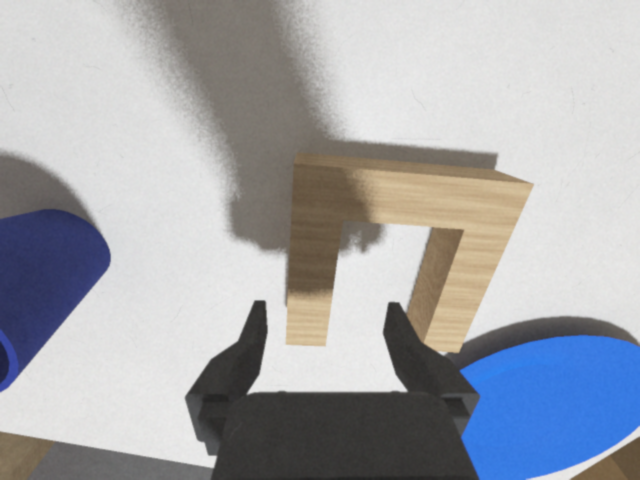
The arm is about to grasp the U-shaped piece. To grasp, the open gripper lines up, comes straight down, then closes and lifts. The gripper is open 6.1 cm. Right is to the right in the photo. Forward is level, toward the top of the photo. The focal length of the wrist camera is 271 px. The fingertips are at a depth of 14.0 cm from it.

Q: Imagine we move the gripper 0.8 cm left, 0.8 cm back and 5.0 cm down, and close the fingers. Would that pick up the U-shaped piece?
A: Yes.

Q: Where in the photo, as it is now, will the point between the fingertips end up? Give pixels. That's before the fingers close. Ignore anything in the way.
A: (311, 275)

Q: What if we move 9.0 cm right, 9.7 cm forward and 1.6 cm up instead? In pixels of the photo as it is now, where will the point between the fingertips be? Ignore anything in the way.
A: (623, 111)

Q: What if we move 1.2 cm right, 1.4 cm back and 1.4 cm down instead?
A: (345, 318)

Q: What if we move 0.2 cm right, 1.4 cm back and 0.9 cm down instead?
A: (328, 324)
